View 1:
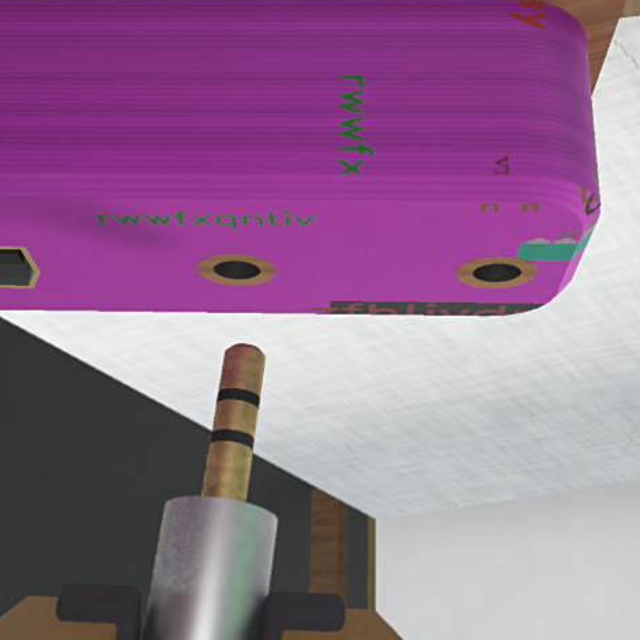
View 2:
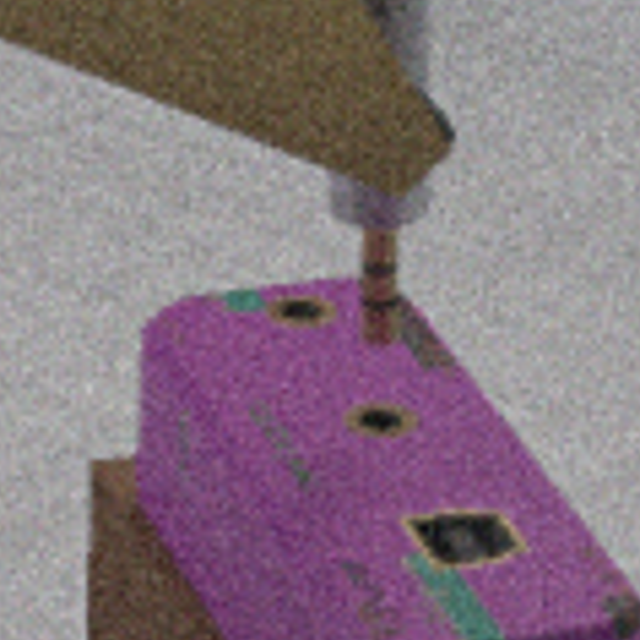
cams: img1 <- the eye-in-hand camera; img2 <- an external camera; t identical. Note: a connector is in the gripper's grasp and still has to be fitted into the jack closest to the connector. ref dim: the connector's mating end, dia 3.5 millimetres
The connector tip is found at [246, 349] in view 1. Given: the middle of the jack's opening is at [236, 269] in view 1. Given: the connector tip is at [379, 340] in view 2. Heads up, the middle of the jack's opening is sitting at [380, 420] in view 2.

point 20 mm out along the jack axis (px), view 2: [389, 213]
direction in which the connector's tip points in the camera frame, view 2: [-0.01, 0.92, 0.39]
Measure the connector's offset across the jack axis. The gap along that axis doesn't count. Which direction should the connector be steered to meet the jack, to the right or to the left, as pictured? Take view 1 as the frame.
It should be steered to the left.
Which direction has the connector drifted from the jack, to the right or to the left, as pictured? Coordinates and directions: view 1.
It has drifted to the right.
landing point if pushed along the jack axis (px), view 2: [376, 414]
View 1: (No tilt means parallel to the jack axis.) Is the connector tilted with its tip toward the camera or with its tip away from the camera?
It's tilted 3.6° with its tip away from the camera.
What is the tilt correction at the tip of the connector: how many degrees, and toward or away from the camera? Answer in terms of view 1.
3.6° toward the camera
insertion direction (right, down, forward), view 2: [-0.05, 0.96, 0.29]
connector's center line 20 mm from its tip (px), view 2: [379, 143]
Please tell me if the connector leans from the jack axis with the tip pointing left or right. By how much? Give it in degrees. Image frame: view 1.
5.4 degrees right
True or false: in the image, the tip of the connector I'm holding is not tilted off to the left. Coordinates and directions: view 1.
True
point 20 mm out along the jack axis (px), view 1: [224, 502]
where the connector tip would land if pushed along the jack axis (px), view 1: [250, 270]
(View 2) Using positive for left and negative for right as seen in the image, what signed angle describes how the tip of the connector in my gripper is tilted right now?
-2.1°
